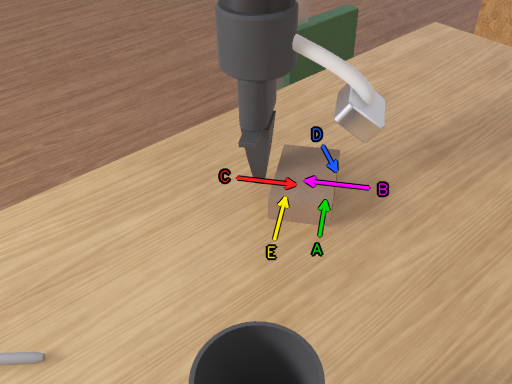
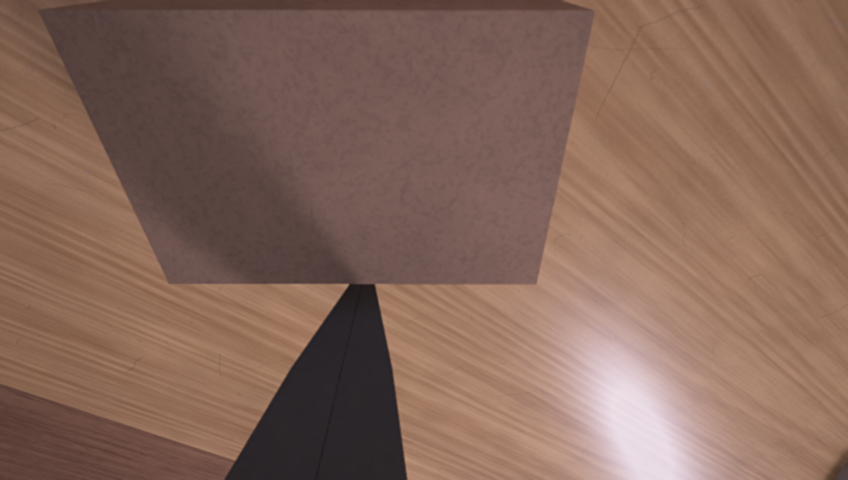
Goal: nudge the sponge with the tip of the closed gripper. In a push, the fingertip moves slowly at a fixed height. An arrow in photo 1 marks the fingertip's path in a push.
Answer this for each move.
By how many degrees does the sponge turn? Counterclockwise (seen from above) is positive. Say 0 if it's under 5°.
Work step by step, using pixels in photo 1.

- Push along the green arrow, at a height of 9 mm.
Center of mass: (305, 182)
Path: (319, 235) to (325, 201)
Looking along the push, its line passes 24 mm right of the center of mass.
Pushing on the right turns it counterclockwise.
Answer: 12
